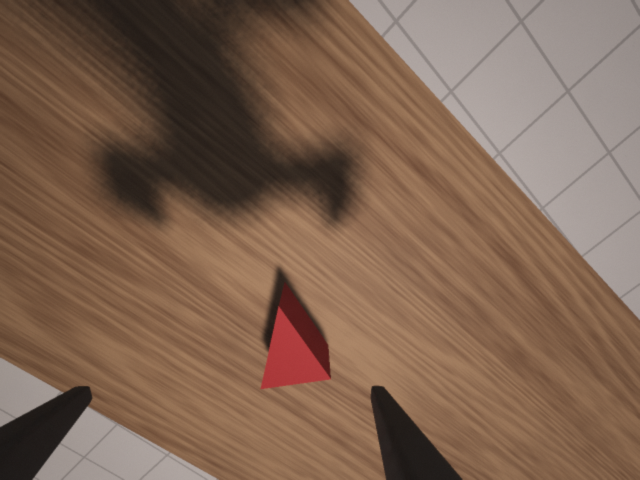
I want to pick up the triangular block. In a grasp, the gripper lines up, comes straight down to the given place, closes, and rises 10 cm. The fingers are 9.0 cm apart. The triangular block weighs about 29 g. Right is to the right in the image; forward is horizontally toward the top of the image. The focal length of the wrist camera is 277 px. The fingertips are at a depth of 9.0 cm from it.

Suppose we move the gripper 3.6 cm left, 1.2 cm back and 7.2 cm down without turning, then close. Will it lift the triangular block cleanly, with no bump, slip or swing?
No

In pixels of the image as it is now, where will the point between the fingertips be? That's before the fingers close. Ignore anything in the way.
(207, 310)

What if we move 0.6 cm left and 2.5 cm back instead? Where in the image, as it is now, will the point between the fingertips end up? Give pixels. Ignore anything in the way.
(223, 451)

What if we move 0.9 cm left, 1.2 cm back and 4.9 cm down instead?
(245, 333)

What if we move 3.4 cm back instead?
(240, 468)

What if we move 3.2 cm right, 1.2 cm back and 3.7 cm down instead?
(325, 348)
